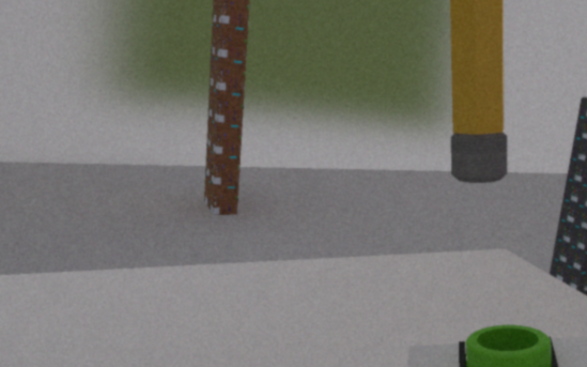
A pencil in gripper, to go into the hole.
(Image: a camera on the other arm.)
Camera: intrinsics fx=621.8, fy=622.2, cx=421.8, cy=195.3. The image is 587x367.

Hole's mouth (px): (507,339)
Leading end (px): (479,178)
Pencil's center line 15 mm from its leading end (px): (478,97)
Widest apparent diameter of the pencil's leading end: 45 px
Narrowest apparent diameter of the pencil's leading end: 9 px
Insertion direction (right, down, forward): [0.06, 0.99, 0.14]
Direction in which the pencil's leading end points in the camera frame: [0.03, 0.98, 0.22]
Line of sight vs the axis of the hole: 68°
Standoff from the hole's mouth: 30 mm
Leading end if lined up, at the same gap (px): (500,180)
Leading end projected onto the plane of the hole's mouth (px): (486,331)
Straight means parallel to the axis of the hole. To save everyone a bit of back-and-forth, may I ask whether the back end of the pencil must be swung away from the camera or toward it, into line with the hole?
Away
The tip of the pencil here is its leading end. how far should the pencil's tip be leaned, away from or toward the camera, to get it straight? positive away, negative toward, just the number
-4°
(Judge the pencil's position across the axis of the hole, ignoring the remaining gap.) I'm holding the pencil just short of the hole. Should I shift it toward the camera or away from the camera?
I should shift it toward the camera.
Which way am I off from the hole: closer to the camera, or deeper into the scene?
Deeper into the scene.
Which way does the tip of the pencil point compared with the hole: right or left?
Left
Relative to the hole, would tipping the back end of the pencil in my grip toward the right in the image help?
No
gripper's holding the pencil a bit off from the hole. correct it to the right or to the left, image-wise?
to the right
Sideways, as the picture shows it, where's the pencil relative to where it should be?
Too far left
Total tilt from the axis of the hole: 5°
